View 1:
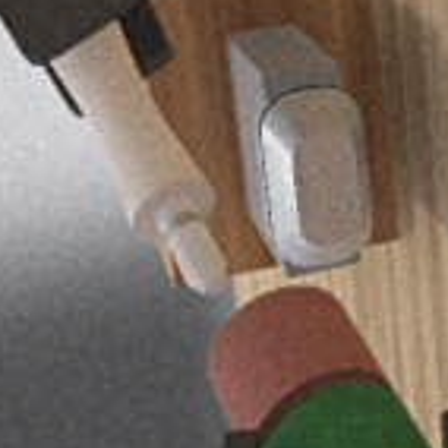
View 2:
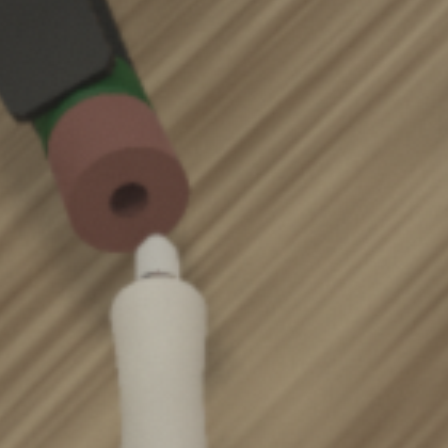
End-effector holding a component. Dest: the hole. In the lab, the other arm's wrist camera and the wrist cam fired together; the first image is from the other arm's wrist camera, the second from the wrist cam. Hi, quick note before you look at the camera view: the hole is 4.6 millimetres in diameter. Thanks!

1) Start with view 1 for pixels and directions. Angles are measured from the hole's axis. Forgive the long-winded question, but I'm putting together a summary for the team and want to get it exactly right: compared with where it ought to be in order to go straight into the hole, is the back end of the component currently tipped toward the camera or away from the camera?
Toward
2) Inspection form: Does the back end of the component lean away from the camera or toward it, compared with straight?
The back end leans 13.8° toward the camera.
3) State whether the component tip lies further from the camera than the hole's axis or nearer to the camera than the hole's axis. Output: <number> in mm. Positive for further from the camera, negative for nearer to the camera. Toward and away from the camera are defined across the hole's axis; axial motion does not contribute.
0.5
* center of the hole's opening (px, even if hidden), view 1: (279, 347)
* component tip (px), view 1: (214, 287)
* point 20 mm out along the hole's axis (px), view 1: (212, 224)
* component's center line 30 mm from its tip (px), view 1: (110, 91)
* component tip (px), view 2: (156, 243)
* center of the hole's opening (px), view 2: (129, 200)
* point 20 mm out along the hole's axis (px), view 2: (177, 312)
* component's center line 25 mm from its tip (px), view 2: (162, 424)
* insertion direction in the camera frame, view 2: [-0.26, -0.41, 0.88]
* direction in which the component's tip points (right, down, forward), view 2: [-0.02, -0.46, 0.89]
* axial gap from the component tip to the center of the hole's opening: 12.1 mm
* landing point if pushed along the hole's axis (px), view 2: (128, 179)
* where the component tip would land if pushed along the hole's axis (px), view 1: (255, 366)
